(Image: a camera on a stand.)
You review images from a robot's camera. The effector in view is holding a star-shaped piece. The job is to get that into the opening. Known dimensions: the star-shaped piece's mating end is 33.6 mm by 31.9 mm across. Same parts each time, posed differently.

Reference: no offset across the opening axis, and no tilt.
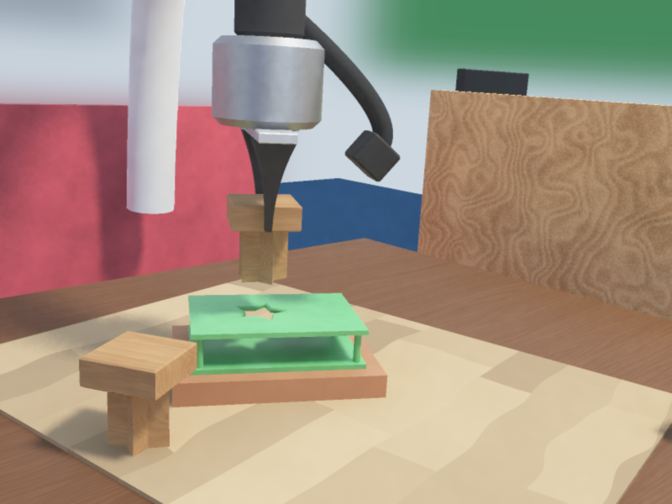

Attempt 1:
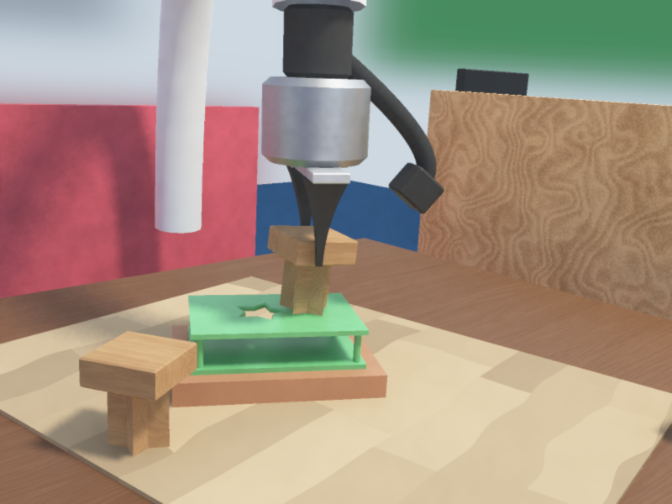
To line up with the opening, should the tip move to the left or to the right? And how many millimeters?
left, 30.6 mm
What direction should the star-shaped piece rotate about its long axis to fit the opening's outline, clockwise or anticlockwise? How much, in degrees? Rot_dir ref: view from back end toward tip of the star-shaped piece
clockwise, 17.4°
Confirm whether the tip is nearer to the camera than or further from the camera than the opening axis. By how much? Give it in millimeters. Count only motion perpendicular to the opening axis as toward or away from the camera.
further, 4.5 mm

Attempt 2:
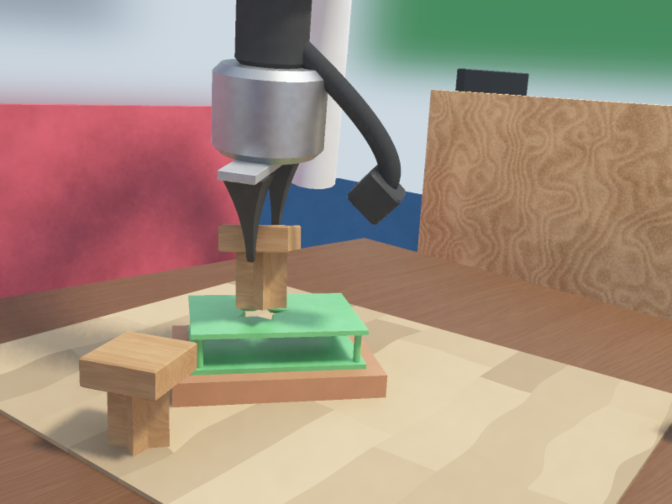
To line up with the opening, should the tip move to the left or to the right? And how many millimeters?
left, 0.3 mm
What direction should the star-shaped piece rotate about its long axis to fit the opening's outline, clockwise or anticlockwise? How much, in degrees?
anticlockwise, 20.1°
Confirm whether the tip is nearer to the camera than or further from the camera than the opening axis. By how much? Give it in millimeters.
nearer, 18.8 mm

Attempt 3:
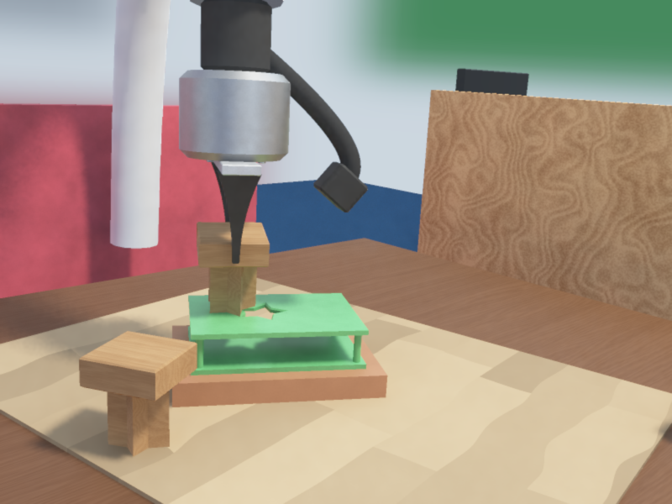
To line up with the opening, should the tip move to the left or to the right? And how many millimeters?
right, 20.7 mm
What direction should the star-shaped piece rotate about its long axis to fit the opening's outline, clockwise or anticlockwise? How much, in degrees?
0.0°
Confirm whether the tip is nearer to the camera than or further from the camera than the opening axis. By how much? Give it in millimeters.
further, 3.3 mm
